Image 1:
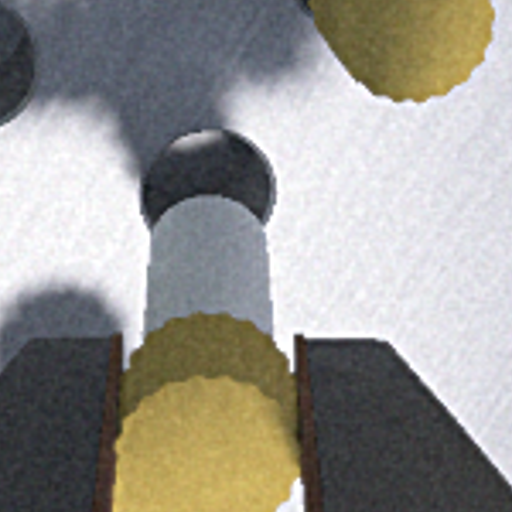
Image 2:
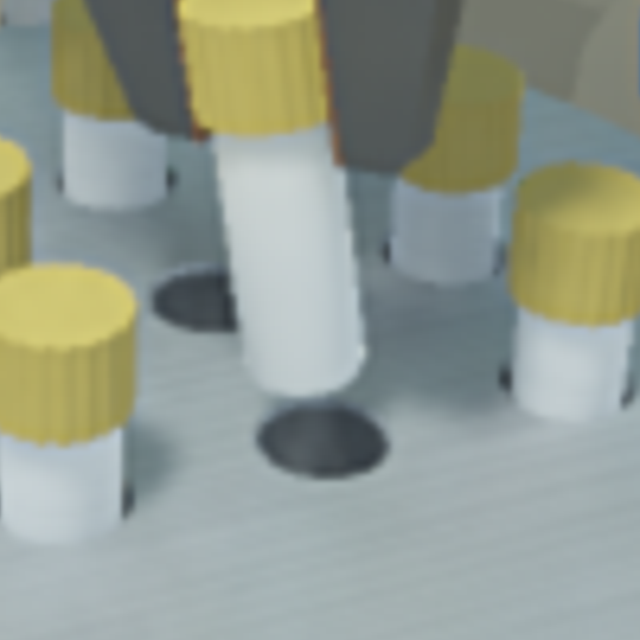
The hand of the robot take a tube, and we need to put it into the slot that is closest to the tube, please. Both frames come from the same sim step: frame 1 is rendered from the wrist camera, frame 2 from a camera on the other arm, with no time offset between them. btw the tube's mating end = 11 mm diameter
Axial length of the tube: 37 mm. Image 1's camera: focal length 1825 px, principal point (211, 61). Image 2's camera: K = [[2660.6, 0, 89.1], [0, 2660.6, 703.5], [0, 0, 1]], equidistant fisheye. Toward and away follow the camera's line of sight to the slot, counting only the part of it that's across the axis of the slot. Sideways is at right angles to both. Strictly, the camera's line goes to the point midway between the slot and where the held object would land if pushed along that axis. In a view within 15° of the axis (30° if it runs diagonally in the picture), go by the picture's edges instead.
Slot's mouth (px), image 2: (323, 437)
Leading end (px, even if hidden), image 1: (208, 246)
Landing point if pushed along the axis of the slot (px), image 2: (302, 441)
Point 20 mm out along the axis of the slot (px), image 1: (244, 279)
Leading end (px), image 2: (305, 368)
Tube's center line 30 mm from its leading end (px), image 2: (268, 70)

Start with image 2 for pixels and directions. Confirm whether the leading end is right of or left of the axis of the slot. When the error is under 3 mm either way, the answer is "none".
none

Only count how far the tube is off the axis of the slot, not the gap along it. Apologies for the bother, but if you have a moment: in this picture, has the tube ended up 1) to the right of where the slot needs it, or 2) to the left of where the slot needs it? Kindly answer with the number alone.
2
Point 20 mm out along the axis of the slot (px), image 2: (333, 255)
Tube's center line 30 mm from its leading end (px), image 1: (208, 410)

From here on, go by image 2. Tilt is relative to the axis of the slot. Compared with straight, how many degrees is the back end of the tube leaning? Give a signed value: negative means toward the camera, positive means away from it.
+3°

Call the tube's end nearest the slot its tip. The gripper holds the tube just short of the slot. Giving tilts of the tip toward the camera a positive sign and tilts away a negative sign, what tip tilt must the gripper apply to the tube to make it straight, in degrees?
-3°
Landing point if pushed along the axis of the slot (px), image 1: (195, 212)
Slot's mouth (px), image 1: (208, 194)

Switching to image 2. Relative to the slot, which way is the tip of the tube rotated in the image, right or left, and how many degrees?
Right, 8 degrees

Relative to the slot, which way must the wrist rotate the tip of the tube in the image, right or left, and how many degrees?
Left, 8 degrees
